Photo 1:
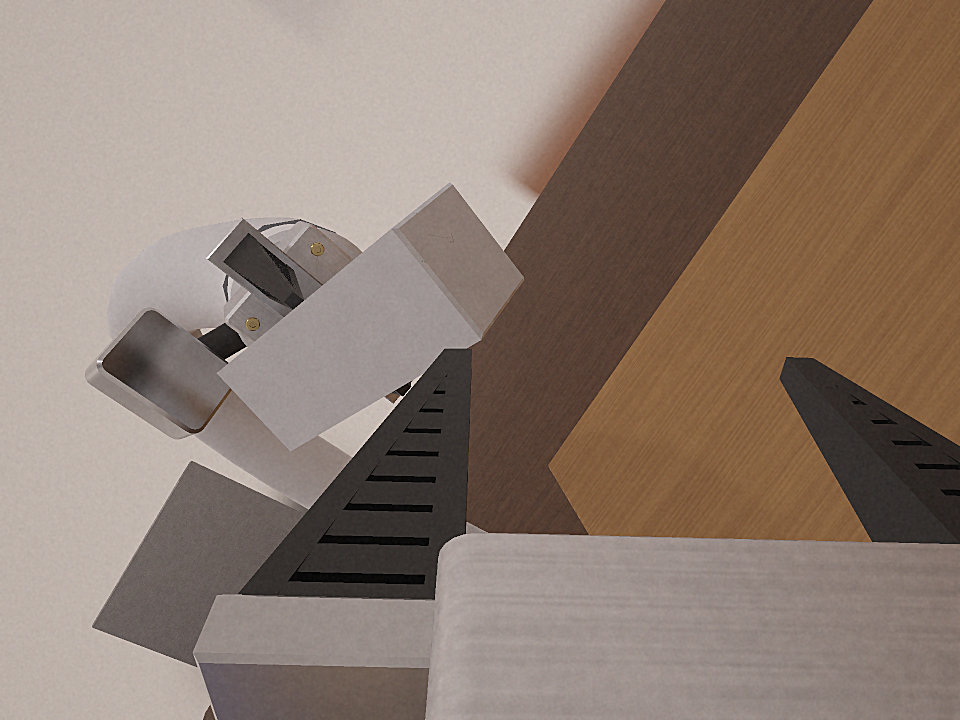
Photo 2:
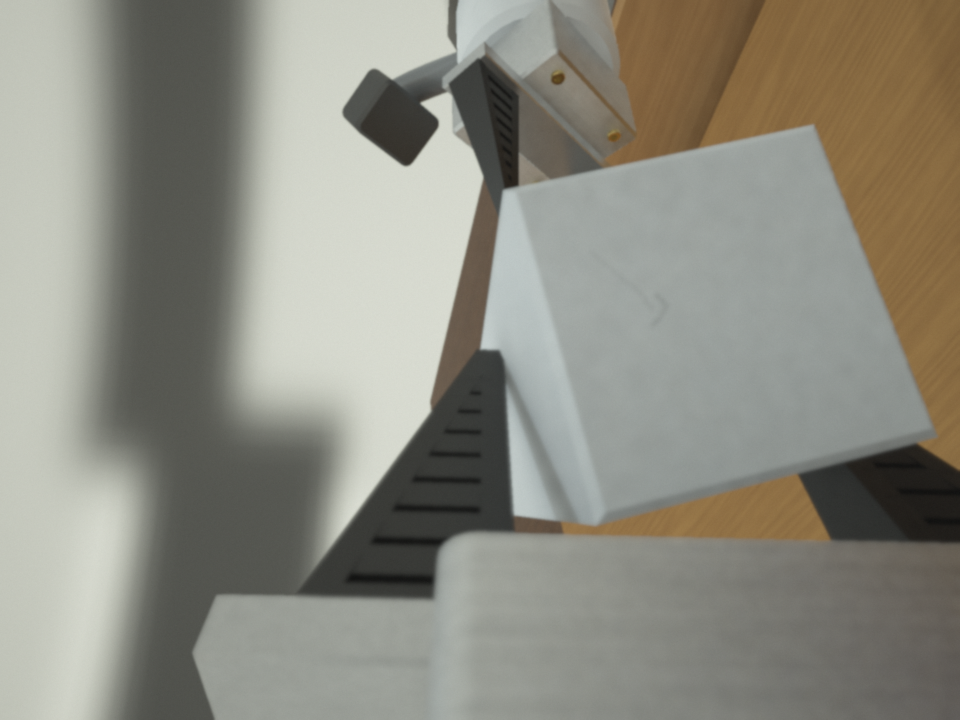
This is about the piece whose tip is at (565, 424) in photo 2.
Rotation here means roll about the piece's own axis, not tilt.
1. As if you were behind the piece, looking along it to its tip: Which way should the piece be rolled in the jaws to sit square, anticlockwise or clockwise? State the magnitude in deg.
clockwise, 15 degrees
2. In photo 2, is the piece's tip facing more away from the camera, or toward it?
away
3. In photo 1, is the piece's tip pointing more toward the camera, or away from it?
toward
